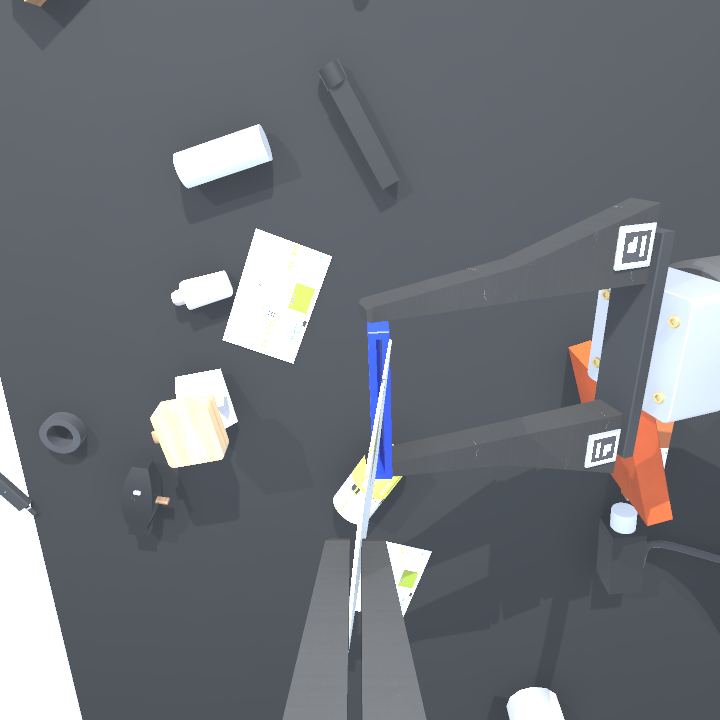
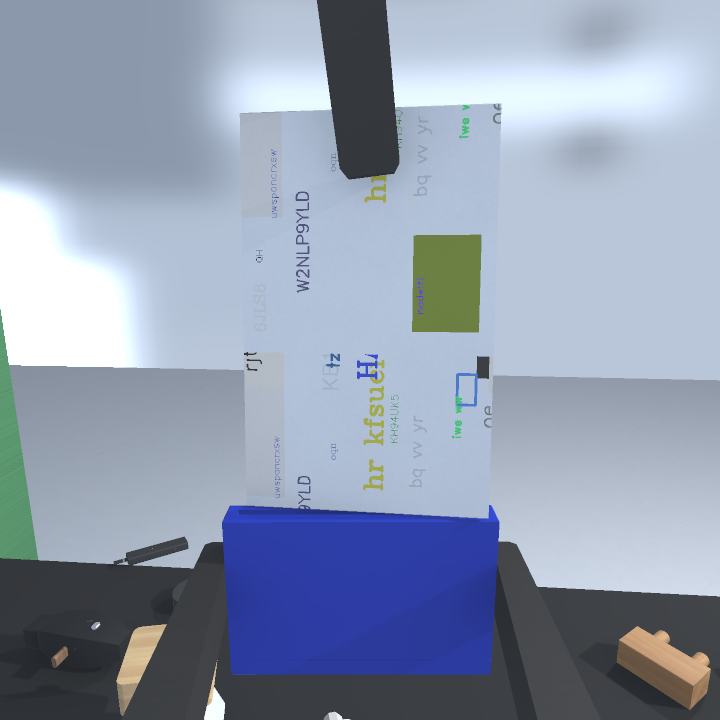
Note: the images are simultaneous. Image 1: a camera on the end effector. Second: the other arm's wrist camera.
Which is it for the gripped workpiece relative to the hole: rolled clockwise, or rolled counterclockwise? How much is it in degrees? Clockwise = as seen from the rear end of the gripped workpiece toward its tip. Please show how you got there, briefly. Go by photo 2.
Across its tip, its midline runs from [253, 505] to [481, 518]
Matched to the hole, that would run from [249, 511] to [479, 512]
So it's rolled about 7° clockwise
Answer: Clockwise, 7 deg
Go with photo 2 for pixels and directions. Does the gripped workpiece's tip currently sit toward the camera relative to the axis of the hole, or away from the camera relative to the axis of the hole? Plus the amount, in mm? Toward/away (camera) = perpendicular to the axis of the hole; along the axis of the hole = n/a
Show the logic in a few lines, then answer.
Photo 2: tip at [364, 511], hole at [360, 512]
Photo 1: tip at [382, 409], hole at [380, 410]
Let g be the gap along the axis, d the offset away from photo 2's camera, and s the offset to the right in photo 2
s ≈ 0.8 mm
In photo 2 it looks 0.1 mm out along the axis: 0.88 g + 0.47 d = 0.1
In photo 1 it looks 0.6 mm across the axis (right is positive): -1.0 d + 0.04 s = 0.6
Solving: g = 0.4 mm, d = -0.6 mm
Answer: Toward, 0.6 mm
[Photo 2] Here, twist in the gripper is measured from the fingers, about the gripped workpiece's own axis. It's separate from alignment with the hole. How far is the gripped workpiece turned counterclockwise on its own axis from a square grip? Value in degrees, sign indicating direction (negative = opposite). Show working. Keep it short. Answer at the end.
Across its tip, its midline runs from [253, 505] to [481, 518]
Square in the fingers, that would run from [250, 509] to [480, 514]
So it's rolled about 5° clockwise
Answer: -5
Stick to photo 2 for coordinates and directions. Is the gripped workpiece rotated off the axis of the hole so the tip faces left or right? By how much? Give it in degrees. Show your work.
Tip at [364, 511]
50 mm back along its center line: [365, 285]
If it were straight, that would be at [364, 286]
The difference has a component of 1.4 px right
At about 4.82 px/mm, that's 1.4 / 4.82 = 0.3 mm
Its rear end leans asin(0.3 / 50) = 0° that way
Answer: 0 deg
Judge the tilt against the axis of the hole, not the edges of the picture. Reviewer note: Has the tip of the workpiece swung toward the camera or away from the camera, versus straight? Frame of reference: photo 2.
The tip has swung 7° toward the camera.
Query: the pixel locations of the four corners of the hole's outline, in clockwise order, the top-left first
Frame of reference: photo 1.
[375, 340], [381, 340], [385, 473], [380, 473]
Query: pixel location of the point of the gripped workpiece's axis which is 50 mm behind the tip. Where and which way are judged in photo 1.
[368, 497]
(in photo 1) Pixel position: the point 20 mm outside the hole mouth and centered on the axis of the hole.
[383, 440]
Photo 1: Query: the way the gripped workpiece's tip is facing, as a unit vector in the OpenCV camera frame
[0.12, -0.41, 0.91]
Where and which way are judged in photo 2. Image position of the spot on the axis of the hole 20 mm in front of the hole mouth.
[360, 427]
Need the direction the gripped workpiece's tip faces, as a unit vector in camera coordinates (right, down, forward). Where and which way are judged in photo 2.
[-0.01, 0.99, 0.11]
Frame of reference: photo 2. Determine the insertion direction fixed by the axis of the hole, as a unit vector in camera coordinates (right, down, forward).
[0.00, 0.97, 0.23]
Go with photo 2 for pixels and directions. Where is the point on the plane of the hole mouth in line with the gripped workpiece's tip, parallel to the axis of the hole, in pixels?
[364, 513]
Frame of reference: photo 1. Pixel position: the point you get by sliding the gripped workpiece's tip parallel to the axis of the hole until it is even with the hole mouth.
[382, 408]
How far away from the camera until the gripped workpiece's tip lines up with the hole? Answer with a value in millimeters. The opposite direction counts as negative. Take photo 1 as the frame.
0.8
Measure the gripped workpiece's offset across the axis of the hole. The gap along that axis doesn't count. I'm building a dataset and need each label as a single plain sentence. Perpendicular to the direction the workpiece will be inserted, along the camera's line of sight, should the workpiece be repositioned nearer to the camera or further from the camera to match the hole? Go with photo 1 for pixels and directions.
It should be repositioned further from the camera.
